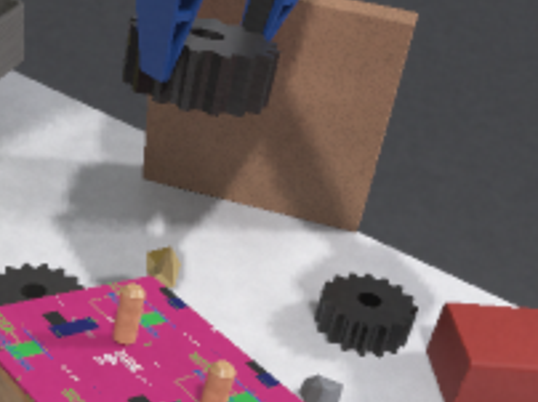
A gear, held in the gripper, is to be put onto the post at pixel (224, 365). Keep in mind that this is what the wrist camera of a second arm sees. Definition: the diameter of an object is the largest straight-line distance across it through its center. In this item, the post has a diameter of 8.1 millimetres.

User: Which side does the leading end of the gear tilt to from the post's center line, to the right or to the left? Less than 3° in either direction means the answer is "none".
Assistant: none
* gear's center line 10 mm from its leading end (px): (202, 51)
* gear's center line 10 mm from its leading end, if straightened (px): (203, 52)

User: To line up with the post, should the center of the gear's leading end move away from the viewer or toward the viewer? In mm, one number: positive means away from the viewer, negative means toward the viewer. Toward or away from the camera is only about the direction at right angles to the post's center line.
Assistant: -28

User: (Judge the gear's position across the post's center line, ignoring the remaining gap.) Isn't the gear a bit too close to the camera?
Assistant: No
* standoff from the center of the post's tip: 66 mm
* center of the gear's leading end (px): (195, 90)
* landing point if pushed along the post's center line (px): (150, 298)
